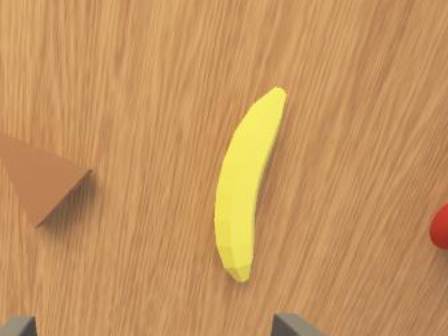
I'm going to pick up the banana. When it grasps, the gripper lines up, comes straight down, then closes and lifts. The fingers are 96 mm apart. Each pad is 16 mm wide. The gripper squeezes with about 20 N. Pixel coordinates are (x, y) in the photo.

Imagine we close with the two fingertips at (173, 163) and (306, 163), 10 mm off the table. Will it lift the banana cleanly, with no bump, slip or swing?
Yes
